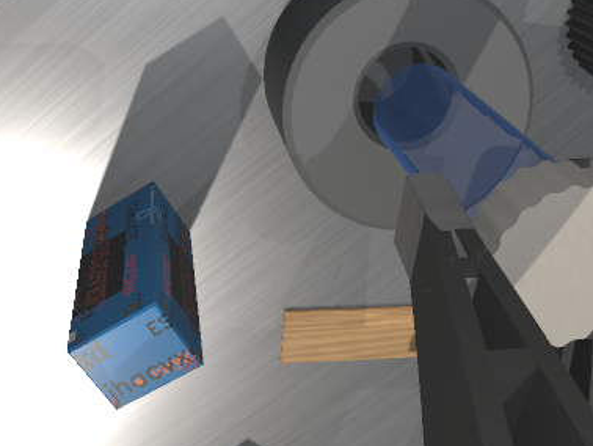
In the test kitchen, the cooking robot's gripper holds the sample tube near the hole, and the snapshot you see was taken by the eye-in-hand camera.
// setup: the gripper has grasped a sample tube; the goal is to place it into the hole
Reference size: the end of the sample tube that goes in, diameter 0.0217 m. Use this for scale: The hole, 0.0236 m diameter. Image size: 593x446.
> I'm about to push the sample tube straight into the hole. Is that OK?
Yes. It's lined up and straight, so guide it straight in.
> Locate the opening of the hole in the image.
[408, 97]
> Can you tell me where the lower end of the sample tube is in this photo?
[417, 108]
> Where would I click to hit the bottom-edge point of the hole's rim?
[402, 144]
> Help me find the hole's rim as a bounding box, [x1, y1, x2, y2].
[360, 48, 454, 144]
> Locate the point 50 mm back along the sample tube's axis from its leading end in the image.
[502, 197]
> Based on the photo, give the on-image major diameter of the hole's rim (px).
99 px
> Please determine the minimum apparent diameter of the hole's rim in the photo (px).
91 px
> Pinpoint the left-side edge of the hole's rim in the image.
[360, 96]
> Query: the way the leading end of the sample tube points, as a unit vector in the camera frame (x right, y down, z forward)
[0.00, -0.40, 0.91]
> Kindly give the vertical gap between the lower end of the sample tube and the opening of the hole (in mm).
7 mm
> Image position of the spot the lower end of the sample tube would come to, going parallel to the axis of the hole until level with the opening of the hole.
[407, 99]
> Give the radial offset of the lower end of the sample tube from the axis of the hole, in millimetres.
0 mm
